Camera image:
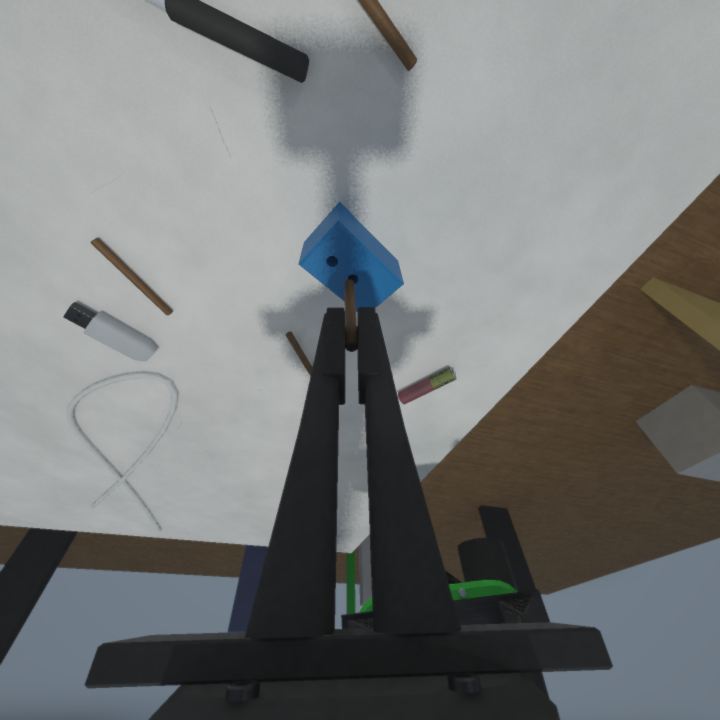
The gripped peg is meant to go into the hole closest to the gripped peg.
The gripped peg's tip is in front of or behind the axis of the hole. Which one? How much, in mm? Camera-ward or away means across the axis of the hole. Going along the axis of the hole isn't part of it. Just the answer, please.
1.3 mm behind
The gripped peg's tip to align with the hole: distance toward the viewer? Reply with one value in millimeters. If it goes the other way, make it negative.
+1.3
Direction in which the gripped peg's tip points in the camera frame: [-0.04, -0.66, 0.75]
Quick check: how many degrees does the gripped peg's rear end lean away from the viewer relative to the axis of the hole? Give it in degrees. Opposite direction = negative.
-2
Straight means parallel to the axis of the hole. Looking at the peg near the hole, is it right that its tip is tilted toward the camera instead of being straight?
No
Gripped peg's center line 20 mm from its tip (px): (350, 305)
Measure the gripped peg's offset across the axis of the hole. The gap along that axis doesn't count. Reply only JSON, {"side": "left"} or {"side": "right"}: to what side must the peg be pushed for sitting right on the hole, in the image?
{"side": "right"}
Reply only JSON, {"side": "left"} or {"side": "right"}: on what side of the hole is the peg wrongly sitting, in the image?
{"side": "left"}
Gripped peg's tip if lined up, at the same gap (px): (353, 280)
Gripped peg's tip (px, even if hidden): (349, 283)
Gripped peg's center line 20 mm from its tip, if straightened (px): (349, 306)
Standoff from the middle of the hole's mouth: 1.1 mm
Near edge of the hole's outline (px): (352, 274)
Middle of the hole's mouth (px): (353, 279)
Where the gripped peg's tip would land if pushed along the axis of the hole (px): (349, 282)
